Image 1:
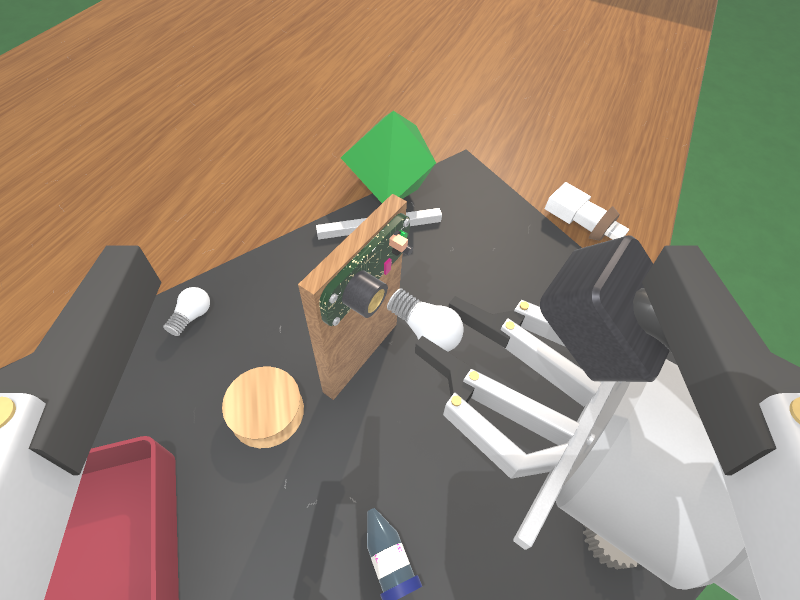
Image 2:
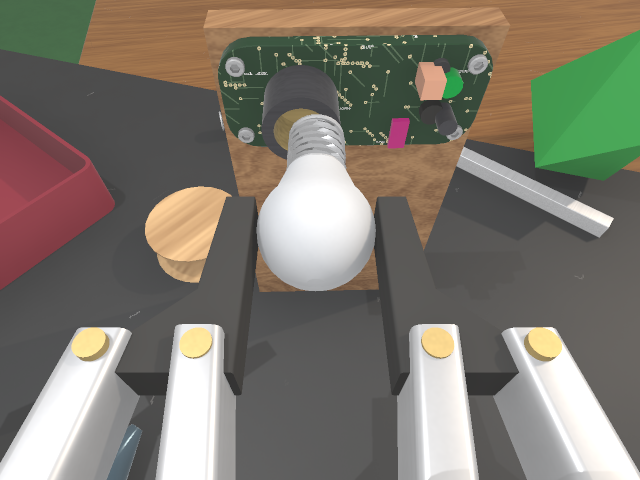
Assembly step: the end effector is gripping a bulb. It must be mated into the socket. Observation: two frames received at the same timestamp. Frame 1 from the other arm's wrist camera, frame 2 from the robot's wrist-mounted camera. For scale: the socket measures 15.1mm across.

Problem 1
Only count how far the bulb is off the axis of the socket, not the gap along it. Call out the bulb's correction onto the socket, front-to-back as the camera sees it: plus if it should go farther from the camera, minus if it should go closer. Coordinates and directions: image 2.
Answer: +6 mm
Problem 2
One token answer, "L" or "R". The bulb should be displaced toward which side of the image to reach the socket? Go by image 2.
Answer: L
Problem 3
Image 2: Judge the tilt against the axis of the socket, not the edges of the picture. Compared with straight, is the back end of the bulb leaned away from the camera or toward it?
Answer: Away from the camera
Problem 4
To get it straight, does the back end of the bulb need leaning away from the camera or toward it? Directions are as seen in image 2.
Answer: Toward the camera
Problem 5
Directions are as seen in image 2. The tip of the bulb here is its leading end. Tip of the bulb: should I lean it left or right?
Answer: Left.
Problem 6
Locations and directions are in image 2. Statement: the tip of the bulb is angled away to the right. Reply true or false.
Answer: true
